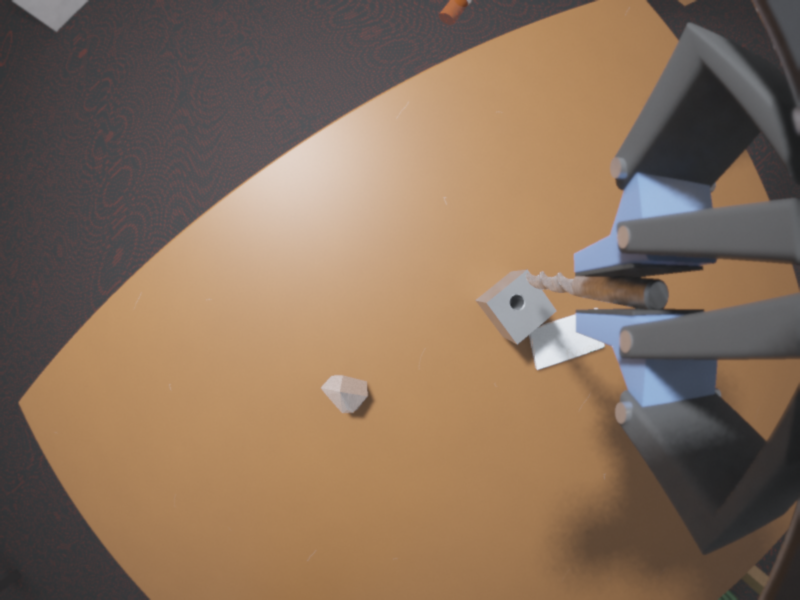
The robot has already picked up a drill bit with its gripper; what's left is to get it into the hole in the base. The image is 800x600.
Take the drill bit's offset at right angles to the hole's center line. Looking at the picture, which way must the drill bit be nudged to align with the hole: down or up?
Down

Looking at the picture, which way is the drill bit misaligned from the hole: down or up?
Up

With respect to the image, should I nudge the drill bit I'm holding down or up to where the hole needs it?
down

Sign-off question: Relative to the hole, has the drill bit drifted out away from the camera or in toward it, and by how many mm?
In toward the camera, 3 mm

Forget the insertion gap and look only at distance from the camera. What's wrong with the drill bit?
Too close to the camera.

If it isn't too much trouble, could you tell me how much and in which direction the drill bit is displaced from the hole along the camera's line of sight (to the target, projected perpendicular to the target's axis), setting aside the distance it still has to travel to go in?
3 mm toward the camera

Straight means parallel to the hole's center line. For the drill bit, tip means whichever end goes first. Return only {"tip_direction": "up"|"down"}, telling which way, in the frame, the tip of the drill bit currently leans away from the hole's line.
{"tip_direction": "up"}

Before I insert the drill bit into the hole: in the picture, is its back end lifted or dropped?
Dropped
